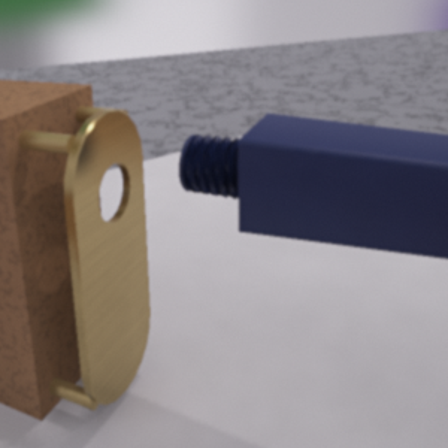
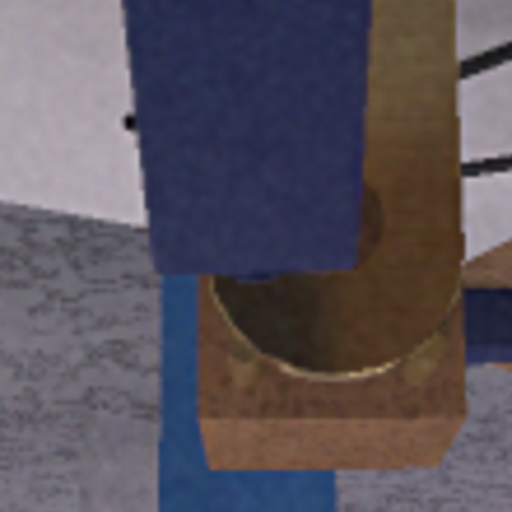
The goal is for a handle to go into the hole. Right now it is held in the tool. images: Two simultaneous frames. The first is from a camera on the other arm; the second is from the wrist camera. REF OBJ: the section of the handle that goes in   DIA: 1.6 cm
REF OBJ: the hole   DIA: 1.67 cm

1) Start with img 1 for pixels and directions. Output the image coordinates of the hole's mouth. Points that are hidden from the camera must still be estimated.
(115, 193)
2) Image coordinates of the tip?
(189, 162)
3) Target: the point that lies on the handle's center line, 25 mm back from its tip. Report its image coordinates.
(285, 174)
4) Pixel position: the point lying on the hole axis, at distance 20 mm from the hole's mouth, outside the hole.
(183, 204)
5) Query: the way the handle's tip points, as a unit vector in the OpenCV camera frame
[-0.85, -0.12, 0.52]
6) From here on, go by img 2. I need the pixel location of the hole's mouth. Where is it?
(325, 220)
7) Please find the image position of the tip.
(254, 227)
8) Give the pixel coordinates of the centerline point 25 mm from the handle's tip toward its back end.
(251, 150)
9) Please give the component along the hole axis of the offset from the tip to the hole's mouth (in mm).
17.6
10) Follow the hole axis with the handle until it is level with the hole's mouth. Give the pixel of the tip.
(255, 271)
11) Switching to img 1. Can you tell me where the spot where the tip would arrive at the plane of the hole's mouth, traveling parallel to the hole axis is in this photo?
(131, 155)
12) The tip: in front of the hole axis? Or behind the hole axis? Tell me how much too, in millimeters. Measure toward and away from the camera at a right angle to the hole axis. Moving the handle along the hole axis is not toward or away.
6.3 mm behind
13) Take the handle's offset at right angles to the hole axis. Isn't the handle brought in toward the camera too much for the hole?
No
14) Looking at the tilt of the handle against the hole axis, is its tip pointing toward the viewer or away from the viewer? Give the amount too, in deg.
0°
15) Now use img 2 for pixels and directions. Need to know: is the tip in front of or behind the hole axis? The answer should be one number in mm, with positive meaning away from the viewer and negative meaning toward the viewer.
-8.0
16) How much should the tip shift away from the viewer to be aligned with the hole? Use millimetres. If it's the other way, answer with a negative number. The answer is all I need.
+8.0
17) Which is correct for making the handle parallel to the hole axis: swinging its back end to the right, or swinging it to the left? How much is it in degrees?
0°
